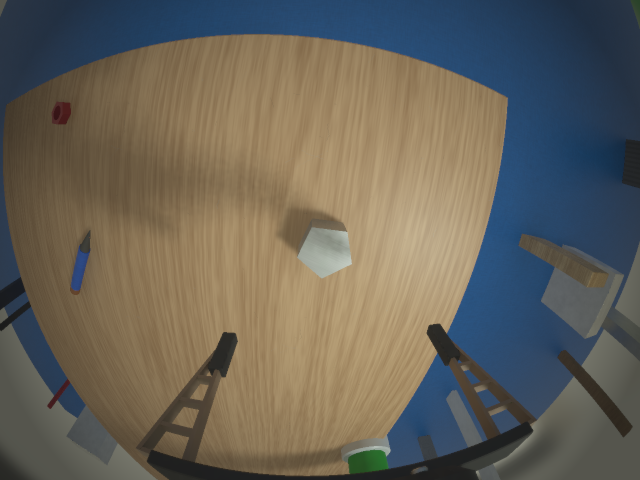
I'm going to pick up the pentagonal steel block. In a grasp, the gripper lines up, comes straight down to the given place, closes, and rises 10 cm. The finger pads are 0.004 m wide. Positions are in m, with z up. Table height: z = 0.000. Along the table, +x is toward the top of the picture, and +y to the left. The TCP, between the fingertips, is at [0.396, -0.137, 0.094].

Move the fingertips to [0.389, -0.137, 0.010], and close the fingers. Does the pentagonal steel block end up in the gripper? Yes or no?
No

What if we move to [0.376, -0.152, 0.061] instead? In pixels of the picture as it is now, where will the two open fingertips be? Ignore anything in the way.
[273, 329] and [422, 320]

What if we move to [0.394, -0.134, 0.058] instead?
[245, 305] and [402, 300]

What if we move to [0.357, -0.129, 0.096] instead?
[236, 381] and [403, 376]

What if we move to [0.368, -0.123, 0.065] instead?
[235, 339] and [386, 336]

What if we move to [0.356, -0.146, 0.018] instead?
[275, 315] and [395, 310]

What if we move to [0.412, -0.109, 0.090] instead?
[189, 306] and [384, 306]

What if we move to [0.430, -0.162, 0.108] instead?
[271, 301] and [490, 287]

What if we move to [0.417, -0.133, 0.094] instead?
[222, 305] and [428, 299]
